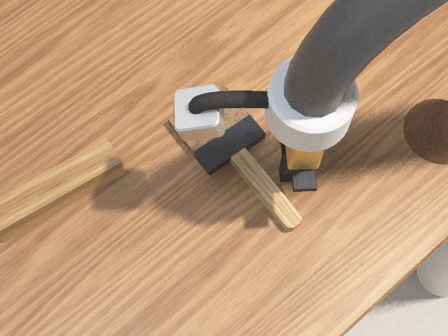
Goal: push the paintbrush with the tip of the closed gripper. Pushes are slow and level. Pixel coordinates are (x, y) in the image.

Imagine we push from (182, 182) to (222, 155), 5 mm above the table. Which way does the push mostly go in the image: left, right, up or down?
right

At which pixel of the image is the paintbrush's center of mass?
(231, 147)

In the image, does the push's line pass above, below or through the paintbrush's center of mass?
Through it

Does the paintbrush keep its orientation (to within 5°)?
Yes
